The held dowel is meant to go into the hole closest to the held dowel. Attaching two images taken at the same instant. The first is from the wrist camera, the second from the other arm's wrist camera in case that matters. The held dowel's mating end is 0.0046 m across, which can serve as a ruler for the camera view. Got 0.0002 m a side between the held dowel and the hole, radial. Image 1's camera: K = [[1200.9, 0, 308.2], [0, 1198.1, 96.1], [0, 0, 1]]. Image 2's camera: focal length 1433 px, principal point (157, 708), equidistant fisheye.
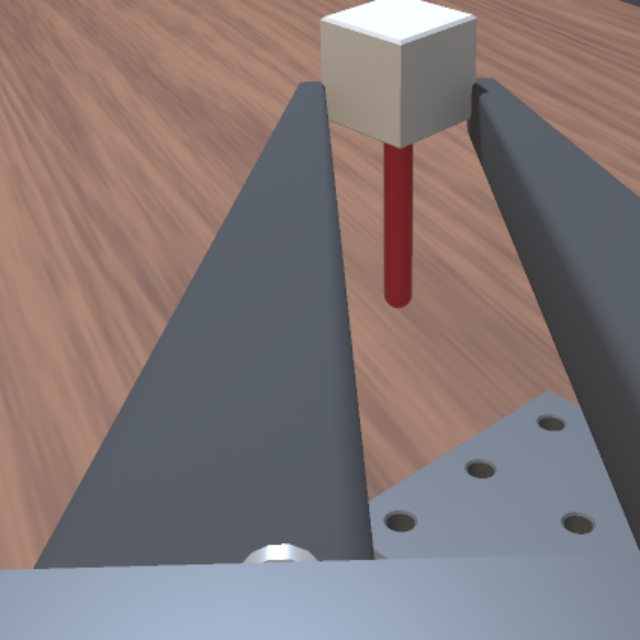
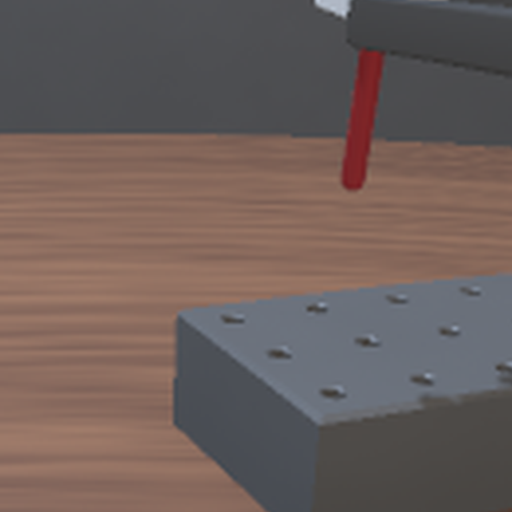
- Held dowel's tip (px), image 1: (398, 306)
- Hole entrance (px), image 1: (400, 520)
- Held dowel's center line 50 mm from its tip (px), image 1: (398, 16)
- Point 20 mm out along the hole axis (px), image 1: (401, 421)
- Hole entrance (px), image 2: (333, 392)
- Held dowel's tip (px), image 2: (351, 190)
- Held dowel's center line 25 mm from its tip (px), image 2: (370, 62)
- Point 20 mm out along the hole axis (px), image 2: (341, 298)
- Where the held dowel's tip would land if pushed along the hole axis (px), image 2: (333, 394)
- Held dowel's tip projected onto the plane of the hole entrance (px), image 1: (397, 521)
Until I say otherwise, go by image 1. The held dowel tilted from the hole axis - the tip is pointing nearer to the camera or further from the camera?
Further
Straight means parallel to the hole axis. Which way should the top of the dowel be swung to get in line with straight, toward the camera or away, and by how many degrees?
Away from the camera, 4°
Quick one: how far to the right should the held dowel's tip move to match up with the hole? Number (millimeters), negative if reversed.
1
